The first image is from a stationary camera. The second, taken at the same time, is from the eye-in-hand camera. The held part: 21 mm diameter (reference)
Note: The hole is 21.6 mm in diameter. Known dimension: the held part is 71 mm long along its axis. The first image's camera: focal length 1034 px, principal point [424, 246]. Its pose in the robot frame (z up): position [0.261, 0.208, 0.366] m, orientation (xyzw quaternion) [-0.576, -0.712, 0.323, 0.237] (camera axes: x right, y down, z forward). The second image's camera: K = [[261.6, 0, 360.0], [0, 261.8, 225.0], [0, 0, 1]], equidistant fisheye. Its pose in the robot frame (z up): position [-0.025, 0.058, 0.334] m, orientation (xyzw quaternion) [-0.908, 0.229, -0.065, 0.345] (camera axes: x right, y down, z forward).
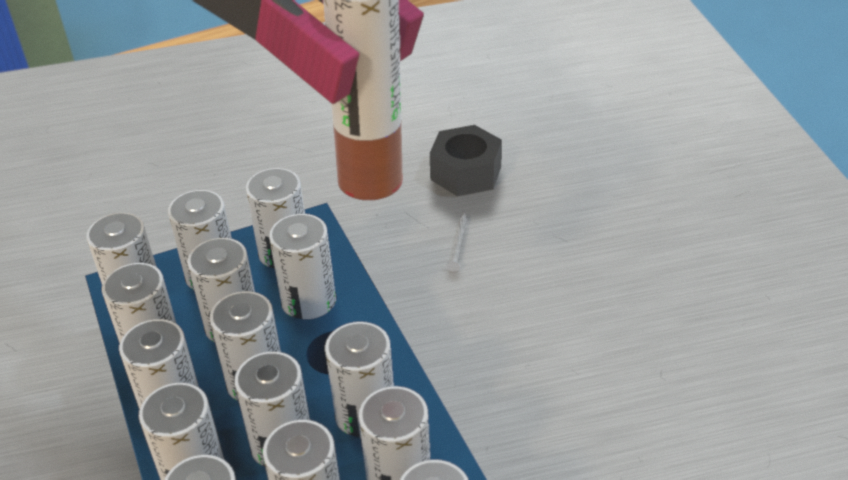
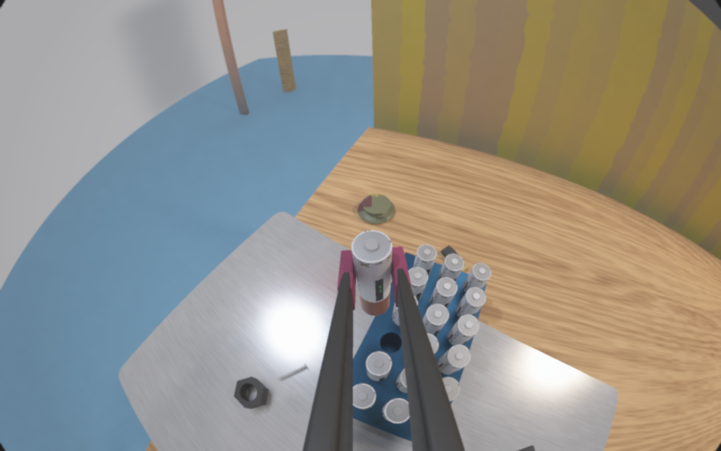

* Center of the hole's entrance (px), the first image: [335, 352]
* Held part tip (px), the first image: [370, 181]
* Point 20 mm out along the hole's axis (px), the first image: [330, 314]
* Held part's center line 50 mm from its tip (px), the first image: [363, 44]
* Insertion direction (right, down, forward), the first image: [0.03, 0.73, 0.68]
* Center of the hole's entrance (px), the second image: [390, 342]
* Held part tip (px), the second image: [375, 302]
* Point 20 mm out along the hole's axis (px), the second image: [392, 336]
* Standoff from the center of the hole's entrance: 76 mm
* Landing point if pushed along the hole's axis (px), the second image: [374, 333]
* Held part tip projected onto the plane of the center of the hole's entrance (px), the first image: [384, 339]

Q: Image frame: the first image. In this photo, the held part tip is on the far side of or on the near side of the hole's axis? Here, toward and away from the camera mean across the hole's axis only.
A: Far side

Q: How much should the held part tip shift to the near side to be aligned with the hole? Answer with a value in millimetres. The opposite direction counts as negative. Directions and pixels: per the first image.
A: 3

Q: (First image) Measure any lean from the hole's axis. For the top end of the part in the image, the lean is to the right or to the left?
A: right

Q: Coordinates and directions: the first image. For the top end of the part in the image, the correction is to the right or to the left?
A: left

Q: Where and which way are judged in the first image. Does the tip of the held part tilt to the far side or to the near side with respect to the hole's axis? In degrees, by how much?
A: Near side, 1°
